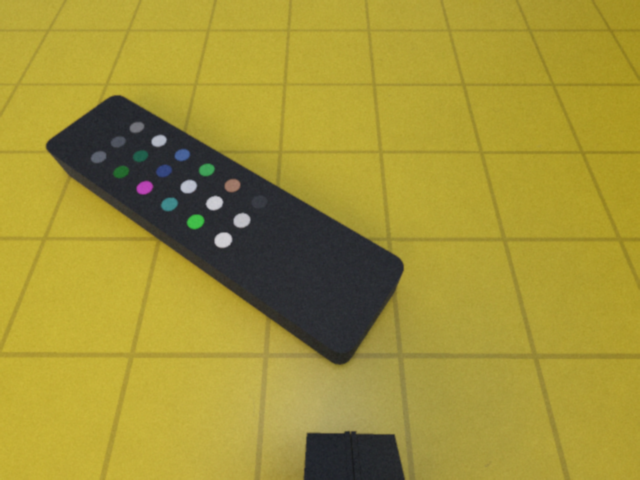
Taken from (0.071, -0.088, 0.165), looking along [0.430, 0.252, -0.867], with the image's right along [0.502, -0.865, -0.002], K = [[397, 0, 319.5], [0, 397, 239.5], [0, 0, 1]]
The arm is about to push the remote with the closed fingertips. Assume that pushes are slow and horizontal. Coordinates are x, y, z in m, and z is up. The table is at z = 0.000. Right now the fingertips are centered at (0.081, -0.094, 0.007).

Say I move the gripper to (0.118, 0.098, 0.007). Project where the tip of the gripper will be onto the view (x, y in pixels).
(52, 165)

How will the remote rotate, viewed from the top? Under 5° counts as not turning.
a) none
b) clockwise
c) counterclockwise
a
